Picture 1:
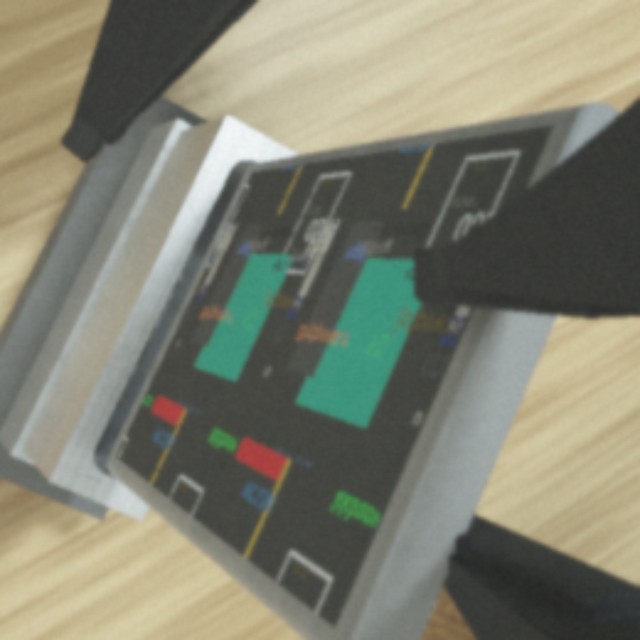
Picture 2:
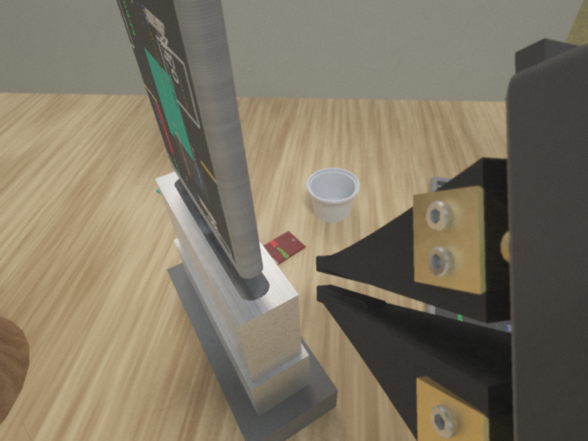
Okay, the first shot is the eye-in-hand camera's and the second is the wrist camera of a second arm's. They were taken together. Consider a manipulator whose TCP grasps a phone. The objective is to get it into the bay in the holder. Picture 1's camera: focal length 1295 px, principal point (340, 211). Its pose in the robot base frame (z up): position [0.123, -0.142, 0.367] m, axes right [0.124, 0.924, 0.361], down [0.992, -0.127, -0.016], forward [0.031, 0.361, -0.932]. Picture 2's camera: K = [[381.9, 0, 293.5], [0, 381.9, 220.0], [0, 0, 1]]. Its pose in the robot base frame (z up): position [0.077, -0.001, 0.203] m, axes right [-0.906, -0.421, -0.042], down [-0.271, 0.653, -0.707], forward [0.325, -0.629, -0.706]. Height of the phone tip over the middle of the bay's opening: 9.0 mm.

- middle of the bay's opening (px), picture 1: (185, 315)
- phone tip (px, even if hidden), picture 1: (195, 318)
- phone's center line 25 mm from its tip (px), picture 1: (230, 326)
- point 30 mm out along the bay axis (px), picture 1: (225, 324)
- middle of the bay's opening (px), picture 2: (215, 227)
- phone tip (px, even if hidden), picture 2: (211, 209)
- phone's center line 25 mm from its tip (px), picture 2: (195, 151)
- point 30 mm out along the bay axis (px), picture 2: (197, 162)
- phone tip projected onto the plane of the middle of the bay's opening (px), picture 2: (215, 227)
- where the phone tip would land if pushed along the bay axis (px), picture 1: (184, 315)
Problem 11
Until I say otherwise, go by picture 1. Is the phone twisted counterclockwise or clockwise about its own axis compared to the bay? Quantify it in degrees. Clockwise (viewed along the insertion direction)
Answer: 0°
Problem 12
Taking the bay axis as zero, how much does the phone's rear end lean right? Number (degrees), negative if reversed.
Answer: 0
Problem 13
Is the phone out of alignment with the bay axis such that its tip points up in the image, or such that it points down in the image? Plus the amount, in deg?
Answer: 0°
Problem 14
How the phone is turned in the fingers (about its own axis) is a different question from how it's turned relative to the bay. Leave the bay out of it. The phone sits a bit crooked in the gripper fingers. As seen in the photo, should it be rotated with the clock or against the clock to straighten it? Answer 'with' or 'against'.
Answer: against
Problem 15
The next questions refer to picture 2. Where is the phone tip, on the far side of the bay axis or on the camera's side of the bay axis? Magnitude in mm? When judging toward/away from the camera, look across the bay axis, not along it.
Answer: 0.2 mm to the far side
